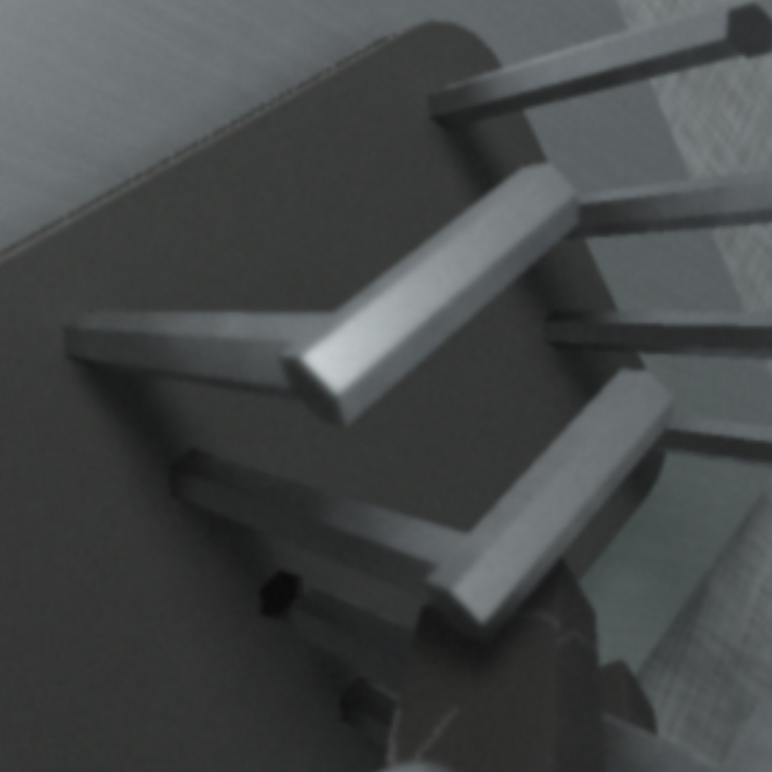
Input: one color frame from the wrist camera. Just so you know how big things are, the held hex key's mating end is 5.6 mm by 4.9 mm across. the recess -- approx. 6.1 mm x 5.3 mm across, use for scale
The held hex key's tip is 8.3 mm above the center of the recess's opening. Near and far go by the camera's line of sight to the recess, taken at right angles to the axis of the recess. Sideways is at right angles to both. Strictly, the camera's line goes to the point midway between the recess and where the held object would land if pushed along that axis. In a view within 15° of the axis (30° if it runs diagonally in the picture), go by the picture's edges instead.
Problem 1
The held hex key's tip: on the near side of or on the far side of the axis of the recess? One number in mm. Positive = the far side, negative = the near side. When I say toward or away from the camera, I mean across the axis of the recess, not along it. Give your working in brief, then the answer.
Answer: Tip at (314, 611), recess at (282, 595)
Gap along the axis ≈ 8.3 mm
Pushed straight in, it lands at (278, 593)
Its miss has a component of 4.4 px to the near side
Scale that way ≈ 7.57 px/mm
Offset = 4.4 / 7.57 = 0.6 mm
So: -0.6

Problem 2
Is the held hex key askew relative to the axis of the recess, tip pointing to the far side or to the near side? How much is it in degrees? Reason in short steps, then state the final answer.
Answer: If it were straight, the held hex key would be seen about 33° from end-on
It's seen about 32° from end-on
Its rear end leans 33 - 32 = 1° to the near side, so its tip points to the far side
So: Far side, 1°
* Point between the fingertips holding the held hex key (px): (540, 662)
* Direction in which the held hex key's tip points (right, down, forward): [-0.66, 0.03, 0.75]
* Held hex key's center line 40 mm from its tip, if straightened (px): (575, 746)
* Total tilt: 1°
